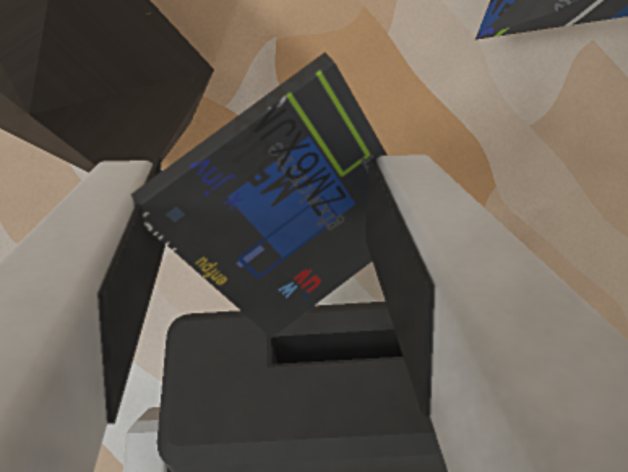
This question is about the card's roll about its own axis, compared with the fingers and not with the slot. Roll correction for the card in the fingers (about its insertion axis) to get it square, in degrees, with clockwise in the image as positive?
26°

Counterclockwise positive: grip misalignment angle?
+26°

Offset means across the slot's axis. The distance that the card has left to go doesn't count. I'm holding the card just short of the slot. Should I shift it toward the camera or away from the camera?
I should shift it toward the camera.

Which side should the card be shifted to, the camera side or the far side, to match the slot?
The camera side, 1.0 mm.

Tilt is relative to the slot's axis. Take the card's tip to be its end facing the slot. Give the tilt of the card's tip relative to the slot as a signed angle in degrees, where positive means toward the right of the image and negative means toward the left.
+19°

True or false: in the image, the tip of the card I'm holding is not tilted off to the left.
True

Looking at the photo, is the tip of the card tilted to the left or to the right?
To the right.

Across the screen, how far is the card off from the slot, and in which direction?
1.7 mm to the left

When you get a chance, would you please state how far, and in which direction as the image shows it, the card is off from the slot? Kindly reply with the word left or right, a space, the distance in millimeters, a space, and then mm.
left 1.7 mm

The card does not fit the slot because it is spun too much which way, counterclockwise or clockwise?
counterclockwise
